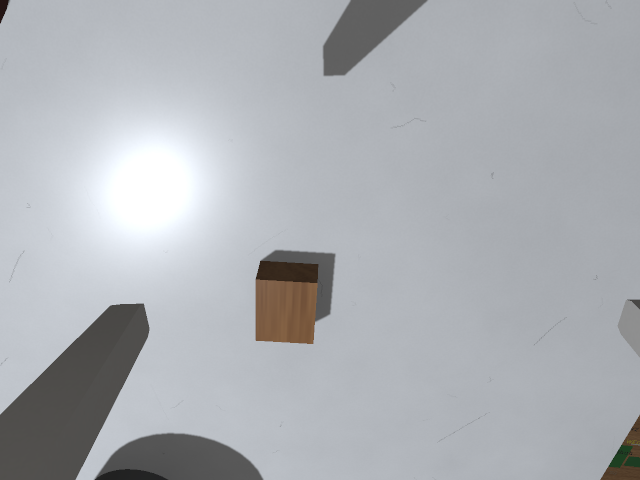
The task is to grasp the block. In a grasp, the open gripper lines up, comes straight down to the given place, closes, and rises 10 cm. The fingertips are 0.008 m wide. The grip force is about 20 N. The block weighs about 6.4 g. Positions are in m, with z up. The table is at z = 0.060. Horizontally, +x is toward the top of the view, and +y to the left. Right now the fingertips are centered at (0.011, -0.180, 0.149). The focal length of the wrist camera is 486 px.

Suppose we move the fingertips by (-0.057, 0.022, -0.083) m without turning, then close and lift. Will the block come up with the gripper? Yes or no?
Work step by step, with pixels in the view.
Open fingertips: (182, 307) and (422, 305)
Their height above the table: 0.006 m
Way in: clear.
The fingers overlap it by 0.008 m from their tips.
Width at the pads: 0.023 m
Once gripped, the pads press on it head-on.
Weight: about 6.4 g
Center of mass: (286, 302), 0.003 m horizontally from the middle of where it's gripped
The pads can hold that.
Answer: Yes

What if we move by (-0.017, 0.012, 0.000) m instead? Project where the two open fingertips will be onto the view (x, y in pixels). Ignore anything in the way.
(107, 374) and (546, 373)

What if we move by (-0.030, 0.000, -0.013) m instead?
(181, 377) and (562, 375)

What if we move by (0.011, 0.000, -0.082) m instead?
(218, 152) and (506, 147)
